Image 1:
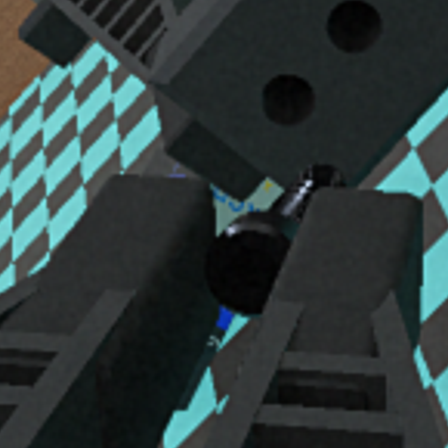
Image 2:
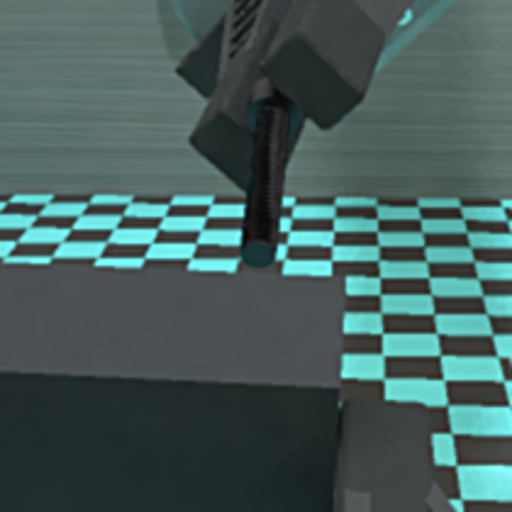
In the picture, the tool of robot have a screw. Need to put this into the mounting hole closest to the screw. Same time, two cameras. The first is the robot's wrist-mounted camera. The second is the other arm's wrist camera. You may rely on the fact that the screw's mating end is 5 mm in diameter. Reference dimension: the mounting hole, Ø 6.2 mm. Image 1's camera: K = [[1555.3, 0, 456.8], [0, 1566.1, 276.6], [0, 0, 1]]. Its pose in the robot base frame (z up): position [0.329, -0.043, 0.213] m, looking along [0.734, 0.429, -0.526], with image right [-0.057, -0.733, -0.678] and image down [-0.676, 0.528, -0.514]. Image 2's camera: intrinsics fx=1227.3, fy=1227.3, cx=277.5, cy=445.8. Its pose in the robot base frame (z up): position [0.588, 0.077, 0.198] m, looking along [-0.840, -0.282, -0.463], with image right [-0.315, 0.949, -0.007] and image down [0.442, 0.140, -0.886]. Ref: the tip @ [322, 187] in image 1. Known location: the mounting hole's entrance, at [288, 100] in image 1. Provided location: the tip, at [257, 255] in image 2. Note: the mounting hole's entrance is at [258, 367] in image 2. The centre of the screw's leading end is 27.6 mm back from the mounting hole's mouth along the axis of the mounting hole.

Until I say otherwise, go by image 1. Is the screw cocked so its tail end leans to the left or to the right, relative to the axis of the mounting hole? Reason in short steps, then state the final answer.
Tip at [322, 187]
30 mm back along its center line: [257, 265]
If it were straight, that would be at [325, 323]
The difference has a component of 68.1 px to the left
At about 12.71 px/mm, that's 68.1 / 12.71 = 5.4 mm
Its tail end leans asin(5.4 / 30) = 10° that way, so its tip points to the right
So: left
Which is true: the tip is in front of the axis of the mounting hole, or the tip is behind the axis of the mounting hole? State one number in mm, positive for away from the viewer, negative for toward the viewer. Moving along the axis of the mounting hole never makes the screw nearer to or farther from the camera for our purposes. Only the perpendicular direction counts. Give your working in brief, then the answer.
Image 1: tip at [322, 187], mounting hole at [288, 100]
Image 2: tip at [257, 255], mounting hole at [258, 367]
Let g be the gap along the axis, d the offset away from image 1's camera, and s the offset to the right in image 1
s ≈ 3.7 mm
In image 1 it looks 8.1 mm out along the axis: 0.31 g + 0.95 d - 0.03 s = 8.1
In image 2 it looks 14.0 mm out along the axis: 0.59 g - 0.44 d - 0.68 s = 14.0
Solving: g = 27.7 mm, d = -0.4 mm
So: -0.4
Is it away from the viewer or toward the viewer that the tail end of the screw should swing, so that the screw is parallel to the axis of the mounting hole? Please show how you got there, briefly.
Tip at [322, 187]
30 mm back along its center line: [257, 265]
If it were straight, that would be at [325, 323]
The difference has a component of 52.2 px toward the viewer
At about 11.55 px/mm, that's 52.2 / 11.55 = 4.5 mm
Its tail end leans asin(4.5 / 30) = 9° that way, so its tip points away from the viewer
So: away
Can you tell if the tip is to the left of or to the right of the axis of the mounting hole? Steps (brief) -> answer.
Tip at [322, 187], mounting hole at [288, 100]
Gap along the axis ≈ 27.6 mm
Pushed straight in, it lands at [320, 99]
Its miss has a component of 32.5 px to the right
Scale that way ≈ 8.88 px/mm
Offset = 32.5 / 8.88 = 3.7 mm
So: right
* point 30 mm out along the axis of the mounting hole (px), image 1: [284, 197]
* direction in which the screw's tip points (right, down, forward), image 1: [0.09, -0.26, 0.96]
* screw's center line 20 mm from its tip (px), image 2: [269, 152]
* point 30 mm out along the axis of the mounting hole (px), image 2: [278, 228]
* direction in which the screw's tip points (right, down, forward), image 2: [-0.07, 0.80, -0.60]
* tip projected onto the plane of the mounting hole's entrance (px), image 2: [236, 386]
